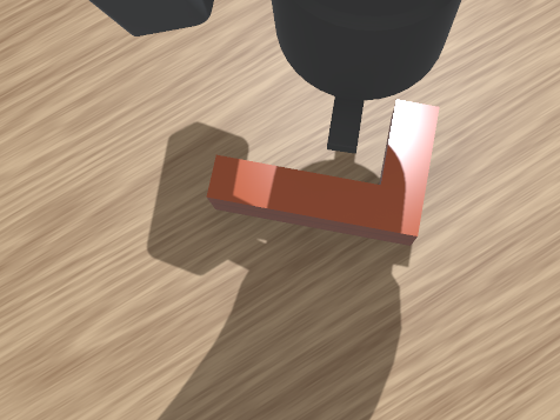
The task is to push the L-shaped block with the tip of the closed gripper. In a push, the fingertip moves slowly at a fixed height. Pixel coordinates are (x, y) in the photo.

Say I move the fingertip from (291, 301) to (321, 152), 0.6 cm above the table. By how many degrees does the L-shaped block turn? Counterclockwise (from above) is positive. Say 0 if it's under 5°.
-37
